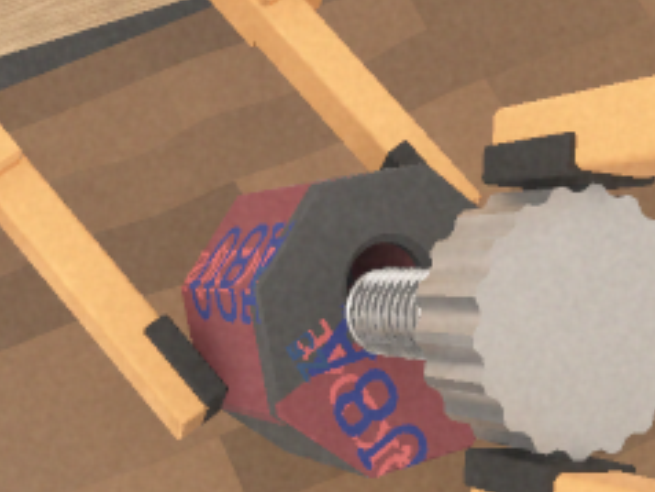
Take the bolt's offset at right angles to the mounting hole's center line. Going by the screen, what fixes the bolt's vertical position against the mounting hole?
Bring it higher
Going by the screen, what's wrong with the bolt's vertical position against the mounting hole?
It's low
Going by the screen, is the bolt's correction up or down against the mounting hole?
The correction is up on the screen.
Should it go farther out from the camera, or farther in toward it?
Farther out from the camera, 2.0 mm.
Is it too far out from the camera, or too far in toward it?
Too far in toward the camera, 2.0 mm.
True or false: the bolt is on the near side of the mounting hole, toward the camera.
True
